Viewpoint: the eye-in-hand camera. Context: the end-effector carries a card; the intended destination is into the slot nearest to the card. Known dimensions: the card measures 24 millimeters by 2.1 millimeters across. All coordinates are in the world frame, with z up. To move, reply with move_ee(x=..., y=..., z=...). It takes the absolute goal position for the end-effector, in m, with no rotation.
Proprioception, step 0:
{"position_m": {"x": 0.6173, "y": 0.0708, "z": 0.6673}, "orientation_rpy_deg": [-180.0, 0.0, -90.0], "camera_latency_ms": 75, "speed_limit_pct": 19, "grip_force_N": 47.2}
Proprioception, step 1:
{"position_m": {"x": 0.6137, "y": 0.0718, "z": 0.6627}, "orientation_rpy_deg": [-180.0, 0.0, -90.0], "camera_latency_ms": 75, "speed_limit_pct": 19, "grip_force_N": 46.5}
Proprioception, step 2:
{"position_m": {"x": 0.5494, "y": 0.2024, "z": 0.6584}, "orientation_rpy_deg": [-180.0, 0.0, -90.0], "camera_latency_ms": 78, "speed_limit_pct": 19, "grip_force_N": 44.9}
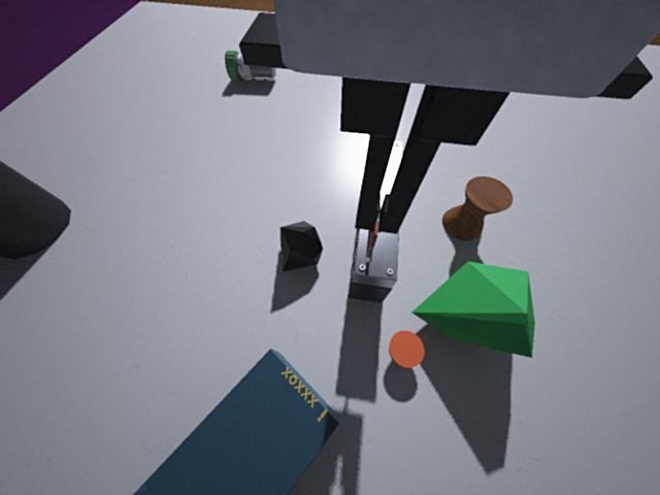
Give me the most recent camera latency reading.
78 ms
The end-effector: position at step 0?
{"x": 0.6173, "y": 0.0708, "z": 0.6673}
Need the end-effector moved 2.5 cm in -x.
move_ee(x=0.5244, y=0.2024, z=0.6584)
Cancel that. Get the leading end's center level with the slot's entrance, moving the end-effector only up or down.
move_ee(x=0.5494, y=0.2024, z=0.6555)
